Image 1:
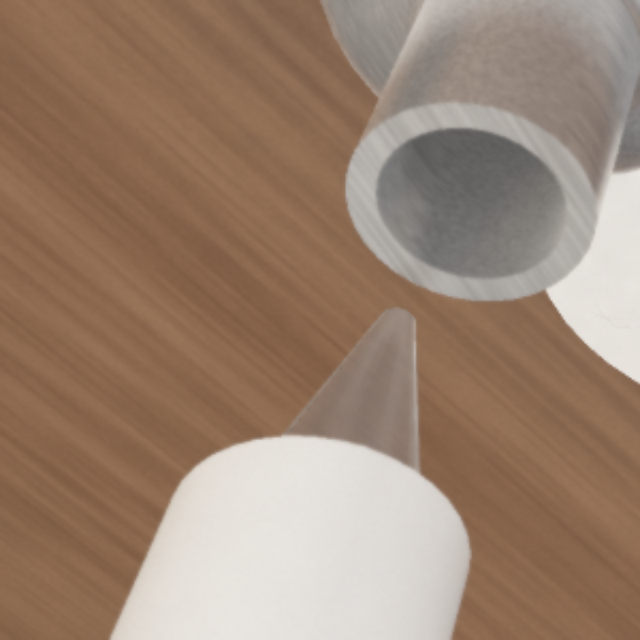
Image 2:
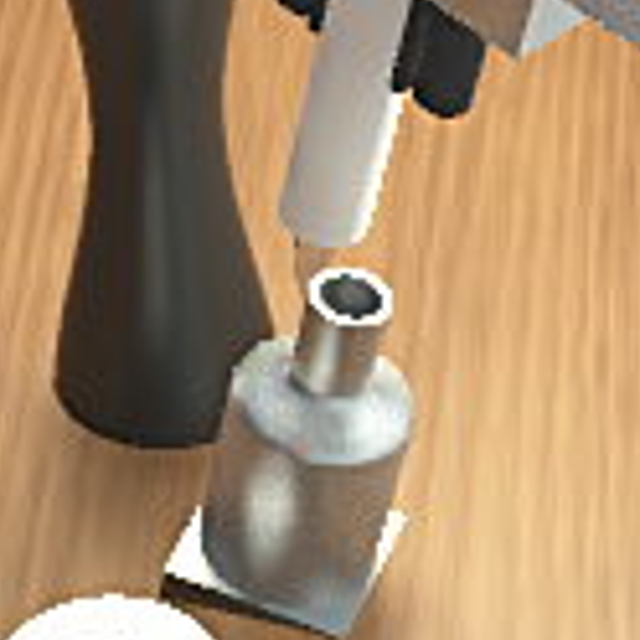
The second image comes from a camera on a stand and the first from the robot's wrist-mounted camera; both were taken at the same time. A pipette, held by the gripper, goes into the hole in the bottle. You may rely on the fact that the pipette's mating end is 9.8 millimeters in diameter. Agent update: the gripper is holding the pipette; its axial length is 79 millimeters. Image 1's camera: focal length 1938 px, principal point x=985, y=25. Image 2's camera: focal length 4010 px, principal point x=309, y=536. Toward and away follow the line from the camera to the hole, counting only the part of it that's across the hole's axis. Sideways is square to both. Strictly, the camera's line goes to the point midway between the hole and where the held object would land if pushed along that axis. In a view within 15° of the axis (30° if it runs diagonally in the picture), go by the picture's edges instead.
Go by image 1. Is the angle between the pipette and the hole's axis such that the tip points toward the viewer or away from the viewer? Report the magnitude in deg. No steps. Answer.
0°

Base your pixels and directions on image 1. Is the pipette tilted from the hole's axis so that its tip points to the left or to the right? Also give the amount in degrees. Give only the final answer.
left, 1°

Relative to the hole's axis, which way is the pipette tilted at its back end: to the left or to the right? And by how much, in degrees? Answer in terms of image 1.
right, 1°

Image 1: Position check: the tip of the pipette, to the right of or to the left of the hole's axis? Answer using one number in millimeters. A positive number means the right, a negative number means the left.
-2

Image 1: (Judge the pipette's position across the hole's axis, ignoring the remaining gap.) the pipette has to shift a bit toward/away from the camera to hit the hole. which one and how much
toward, 8 mm

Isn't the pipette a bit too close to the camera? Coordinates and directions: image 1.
No
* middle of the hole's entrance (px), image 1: x=471, y=205
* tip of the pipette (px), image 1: x=397, y=320
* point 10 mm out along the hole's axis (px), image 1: x=429, y=320
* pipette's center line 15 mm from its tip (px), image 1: x=330, y=514
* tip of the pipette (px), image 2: x=304, y=289
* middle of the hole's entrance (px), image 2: x=350, y=296
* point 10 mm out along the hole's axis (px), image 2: x=362, y=253
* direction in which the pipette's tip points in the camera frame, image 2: [-0.18, 0.67, 0.72]
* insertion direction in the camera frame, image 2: [-0.18, 0.68, 0.71]
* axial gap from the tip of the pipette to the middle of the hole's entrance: 2 mm
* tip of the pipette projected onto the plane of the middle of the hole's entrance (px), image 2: x=302, y=297
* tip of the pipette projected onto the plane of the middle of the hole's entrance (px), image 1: x=406, y=298
